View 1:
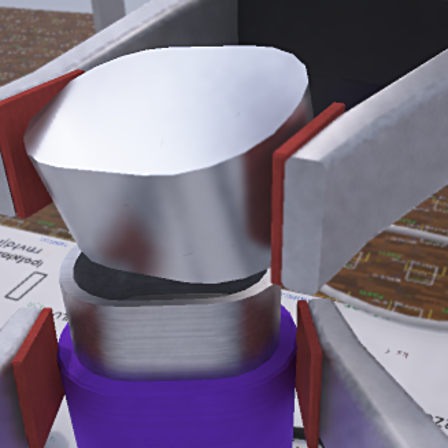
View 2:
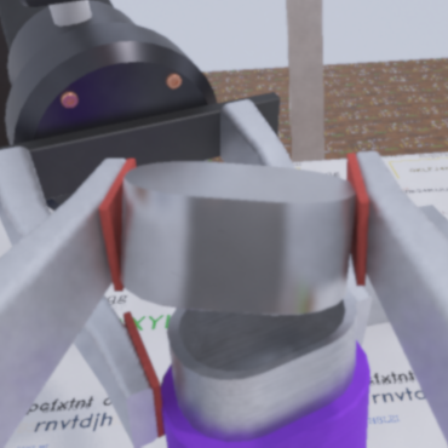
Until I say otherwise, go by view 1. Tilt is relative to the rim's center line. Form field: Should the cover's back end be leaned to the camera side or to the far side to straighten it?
The back end should be leaned 10.2° to the far side.
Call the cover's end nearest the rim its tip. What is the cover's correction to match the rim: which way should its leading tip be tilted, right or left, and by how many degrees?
Left, 13.4 degrees
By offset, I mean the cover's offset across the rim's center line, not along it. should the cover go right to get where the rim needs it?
no
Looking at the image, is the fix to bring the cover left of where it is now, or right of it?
The fix is to bring it left.
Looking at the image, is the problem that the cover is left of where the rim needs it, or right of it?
It's right of it.
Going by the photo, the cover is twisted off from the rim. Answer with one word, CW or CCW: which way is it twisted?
CW
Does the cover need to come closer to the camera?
No.
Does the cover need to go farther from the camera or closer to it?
Farther from the camera, by 1.6 mm.
